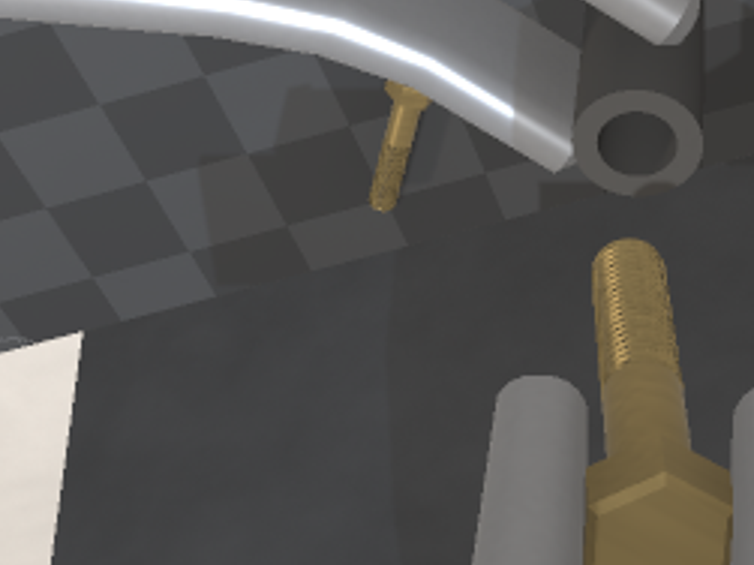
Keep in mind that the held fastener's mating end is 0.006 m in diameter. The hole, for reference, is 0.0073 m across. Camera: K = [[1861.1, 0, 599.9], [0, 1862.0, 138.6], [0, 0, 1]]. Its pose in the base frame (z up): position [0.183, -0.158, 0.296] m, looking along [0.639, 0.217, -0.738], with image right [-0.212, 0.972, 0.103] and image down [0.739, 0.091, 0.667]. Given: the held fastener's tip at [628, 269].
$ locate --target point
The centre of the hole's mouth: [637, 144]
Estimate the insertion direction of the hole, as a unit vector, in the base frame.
[0.07, 0.17, -0.98]
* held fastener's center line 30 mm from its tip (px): [653, 490]
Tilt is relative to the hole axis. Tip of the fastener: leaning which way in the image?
Left
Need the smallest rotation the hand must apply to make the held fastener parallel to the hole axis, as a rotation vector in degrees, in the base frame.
[3, 12, 2]
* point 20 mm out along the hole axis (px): [628, 287]
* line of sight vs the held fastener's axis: 29 degrees
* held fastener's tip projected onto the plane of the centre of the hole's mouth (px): [637, 112]
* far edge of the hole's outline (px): [635, 176]
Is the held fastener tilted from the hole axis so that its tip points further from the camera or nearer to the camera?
further
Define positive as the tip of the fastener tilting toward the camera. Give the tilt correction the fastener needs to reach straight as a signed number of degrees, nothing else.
11
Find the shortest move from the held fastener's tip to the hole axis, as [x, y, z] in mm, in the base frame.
[3.4, 0.7, 0.4]
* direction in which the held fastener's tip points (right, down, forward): [-0.04, -0.42, 0.91]
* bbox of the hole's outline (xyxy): [597, 111, 677, 176]
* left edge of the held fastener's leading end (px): [592, 268]
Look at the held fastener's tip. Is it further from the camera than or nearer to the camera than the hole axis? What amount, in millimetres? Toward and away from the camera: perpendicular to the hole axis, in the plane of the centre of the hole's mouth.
nearer, 3.5 mm
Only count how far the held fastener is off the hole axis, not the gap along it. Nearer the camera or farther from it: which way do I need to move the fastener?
Farther from it.
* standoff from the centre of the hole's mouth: 21.8 mm
